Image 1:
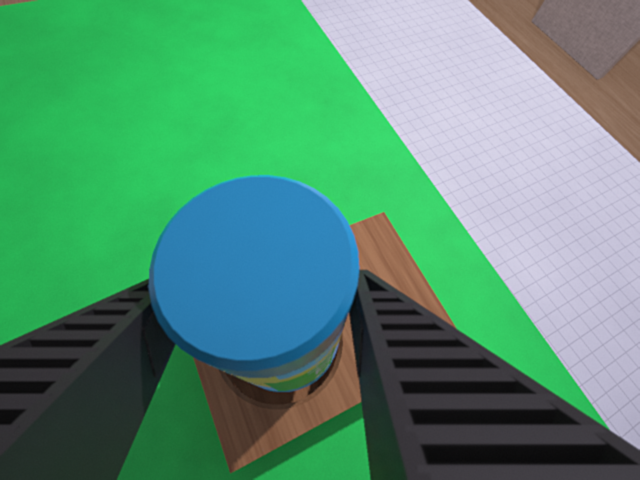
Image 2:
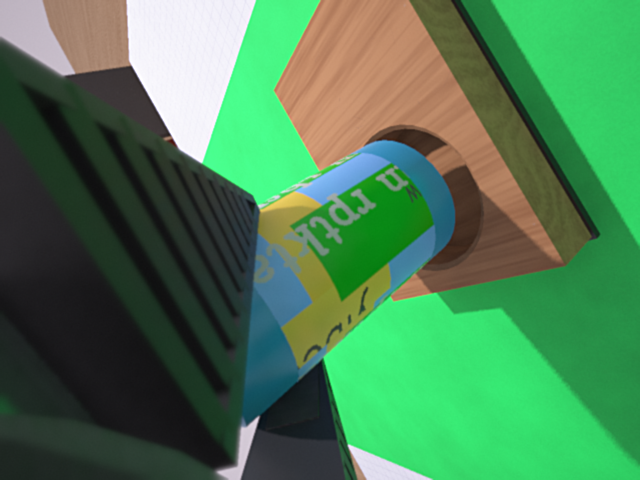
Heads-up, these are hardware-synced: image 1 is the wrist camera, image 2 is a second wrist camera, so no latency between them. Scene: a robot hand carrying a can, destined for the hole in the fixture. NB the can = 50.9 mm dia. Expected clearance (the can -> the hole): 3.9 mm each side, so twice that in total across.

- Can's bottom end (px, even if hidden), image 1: [285, 335]
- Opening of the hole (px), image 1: [279, 338]
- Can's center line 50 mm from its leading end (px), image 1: [274, 307]
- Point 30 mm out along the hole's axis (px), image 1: [280, 325]
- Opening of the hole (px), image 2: [409, 202]
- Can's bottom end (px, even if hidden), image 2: [399, 200]
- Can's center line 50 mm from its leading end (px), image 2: [308, 265]
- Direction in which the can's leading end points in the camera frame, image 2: [0.72, -0.49, 0.48]
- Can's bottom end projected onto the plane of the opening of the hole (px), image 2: [406, 196]
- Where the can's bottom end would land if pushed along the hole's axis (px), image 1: [285, 336]

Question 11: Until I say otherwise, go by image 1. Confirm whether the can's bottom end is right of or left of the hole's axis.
Right

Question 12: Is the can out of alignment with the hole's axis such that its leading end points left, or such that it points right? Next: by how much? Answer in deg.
Right, 6 degrees

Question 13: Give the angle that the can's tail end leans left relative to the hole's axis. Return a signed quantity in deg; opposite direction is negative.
6

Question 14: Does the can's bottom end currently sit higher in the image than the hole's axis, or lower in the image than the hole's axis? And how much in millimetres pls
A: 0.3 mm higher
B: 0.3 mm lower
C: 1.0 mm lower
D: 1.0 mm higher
D

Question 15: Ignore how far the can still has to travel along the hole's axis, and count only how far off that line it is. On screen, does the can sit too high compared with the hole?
Yes

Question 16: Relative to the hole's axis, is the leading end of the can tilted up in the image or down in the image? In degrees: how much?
0 degrees
